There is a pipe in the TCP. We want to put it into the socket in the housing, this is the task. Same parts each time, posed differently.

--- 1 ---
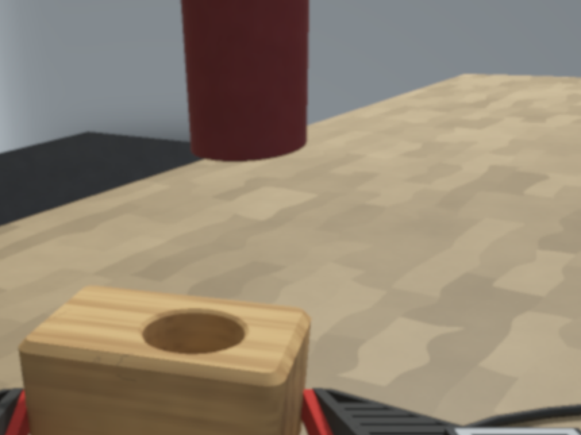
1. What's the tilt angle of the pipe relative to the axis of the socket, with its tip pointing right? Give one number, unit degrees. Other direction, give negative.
4
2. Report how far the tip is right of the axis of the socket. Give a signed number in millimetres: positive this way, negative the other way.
8
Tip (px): (248, 144)
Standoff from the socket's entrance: 29 mm

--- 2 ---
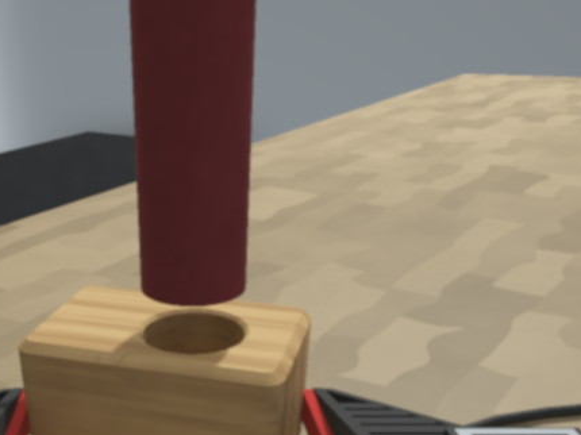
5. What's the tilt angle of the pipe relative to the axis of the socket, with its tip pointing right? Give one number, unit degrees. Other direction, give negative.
0
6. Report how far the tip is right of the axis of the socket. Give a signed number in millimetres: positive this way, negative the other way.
0
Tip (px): (193, 286)
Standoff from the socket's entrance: 8 mm

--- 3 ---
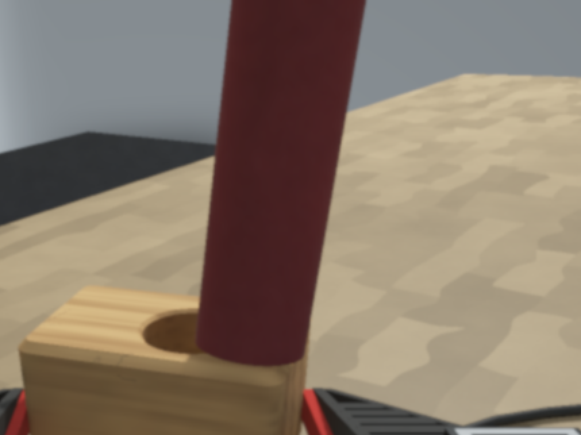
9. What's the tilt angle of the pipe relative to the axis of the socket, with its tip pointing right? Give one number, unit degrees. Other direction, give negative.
-6
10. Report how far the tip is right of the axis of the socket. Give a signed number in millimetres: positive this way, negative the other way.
9
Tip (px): (249, 345)
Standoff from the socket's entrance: 1 mm
